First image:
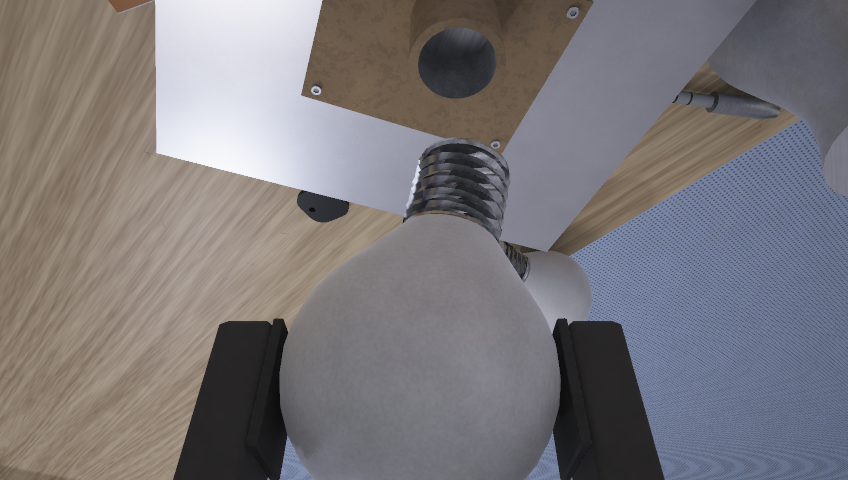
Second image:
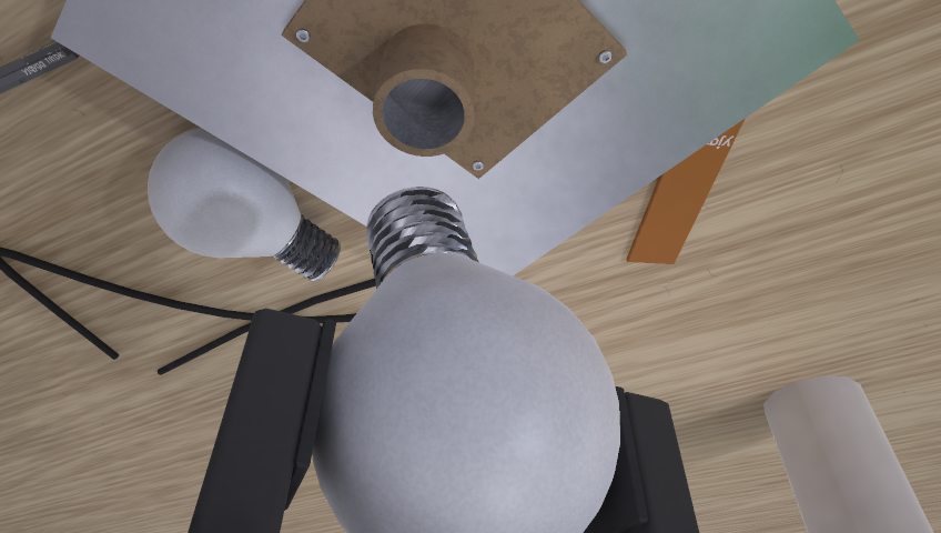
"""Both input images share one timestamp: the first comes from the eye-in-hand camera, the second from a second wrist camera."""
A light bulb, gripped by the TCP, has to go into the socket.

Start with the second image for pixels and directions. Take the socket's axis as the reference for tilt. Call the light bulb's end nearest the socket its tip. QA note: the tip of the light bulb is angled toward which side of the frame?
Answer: Left
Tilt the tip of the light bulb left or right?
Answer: Right
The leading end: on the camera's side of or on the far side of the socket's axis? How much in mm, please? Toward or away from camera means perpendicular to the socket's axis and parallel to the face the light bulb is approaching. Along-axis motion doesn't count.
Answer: Camera's side, 1.0 mm
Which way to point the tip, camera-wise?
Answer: Toward the camera.
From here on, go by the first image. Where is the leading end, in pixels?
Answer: (464, 168)
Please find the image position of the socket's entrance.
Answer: (457, 65)
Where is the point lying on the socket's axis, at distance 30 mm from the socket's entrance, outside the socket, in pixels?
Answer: (460, 118)
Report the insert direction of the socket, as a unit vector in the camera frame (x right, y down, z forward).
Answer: [0.00, -0.75, 0.66]
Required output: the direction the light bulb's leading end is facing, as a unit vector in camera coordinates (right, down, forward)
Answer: [0.20, -0.82, 0.54]
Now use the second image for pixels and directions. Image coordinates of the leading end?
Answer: (413, 223)
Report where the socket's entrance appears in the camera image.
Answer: (423, 115)
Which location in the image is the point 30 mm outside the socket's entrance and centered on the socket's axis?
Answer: (418, 174)
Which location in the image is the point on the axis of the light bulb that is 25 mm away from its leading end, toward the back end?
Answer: (431, 290)
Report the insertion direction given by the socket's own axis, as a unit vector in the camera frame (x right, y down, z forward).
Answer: [0.00, -0.74, 0.67]
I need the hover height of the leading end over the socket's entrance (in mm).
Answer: 51.3 mm
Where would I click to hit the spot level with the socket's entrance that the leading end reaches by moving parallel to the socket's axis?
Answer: (423, 113)
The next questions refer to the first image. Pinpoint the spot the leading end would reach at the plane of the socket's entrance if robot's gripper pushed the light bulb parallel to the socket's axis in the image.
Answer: (457, 67)
